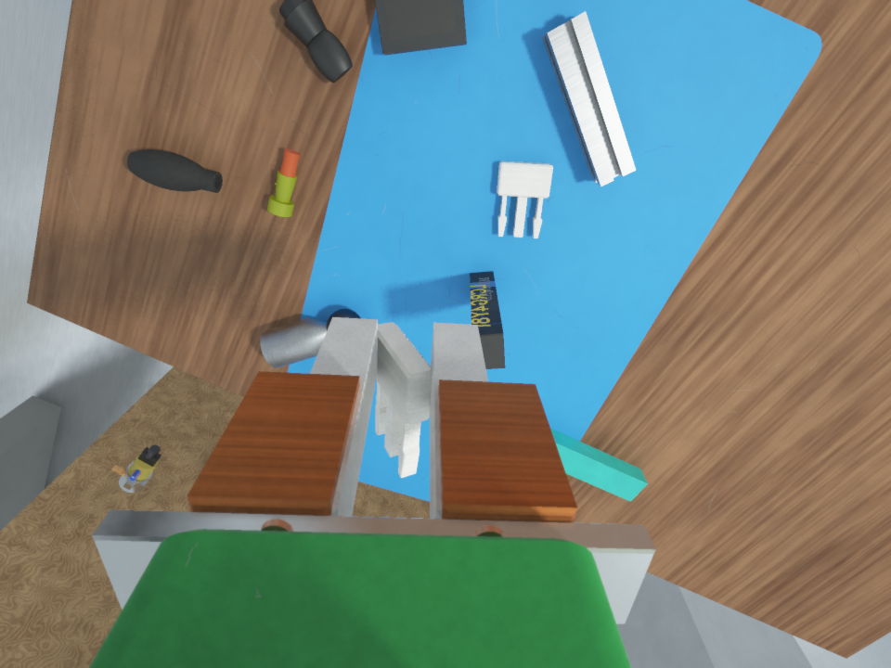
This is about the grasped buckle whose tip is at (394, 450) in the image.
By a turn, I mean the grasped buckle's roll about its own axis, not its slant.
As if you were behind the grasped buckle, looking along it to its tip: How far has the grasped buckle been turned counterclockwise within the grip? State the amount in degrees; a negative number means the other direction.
+26.1
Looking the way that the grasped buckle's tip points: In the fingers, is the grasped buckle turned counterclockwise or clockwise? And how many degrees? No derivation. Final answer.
counterclockwise, 26.1 deg
